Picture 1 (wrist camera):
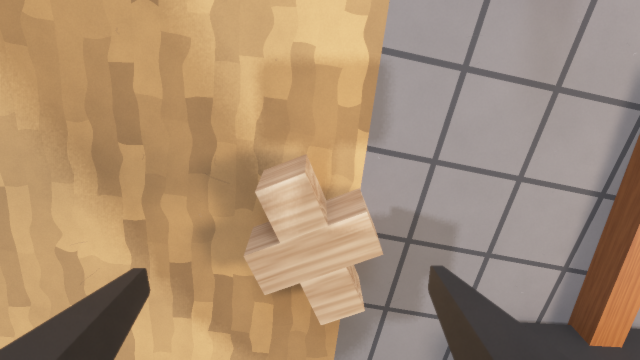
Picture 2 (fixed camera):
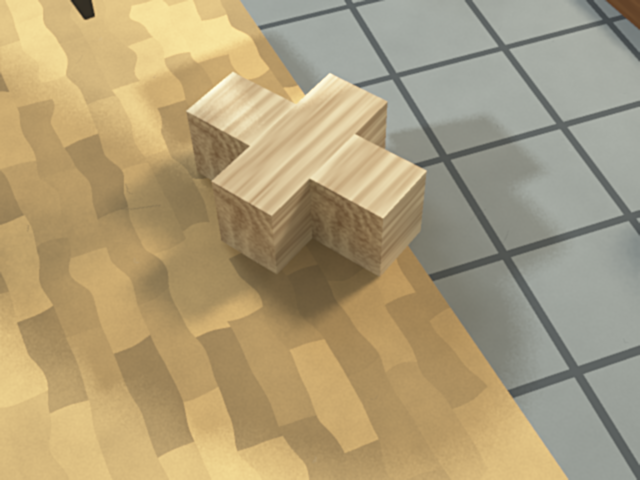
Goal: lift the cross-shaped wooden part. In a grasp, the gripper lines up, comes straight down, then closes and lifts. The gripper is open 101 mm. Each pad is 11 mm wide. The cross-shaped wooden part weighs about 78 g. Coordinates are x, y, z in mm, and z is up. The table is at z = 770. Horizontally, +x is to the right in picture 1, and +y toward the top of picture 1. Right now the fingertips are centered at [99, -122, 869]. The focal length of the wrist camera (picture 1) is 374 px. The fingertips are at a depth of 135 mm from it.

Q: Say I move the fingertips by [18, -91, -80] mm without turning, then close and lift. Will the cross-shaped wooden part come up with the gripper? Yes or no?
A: No

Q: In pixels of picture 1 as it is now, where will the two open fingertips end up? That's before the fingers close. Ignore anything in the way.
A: [251, 325] and [407, 323]

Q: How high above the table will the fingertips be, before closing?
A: 20 mm
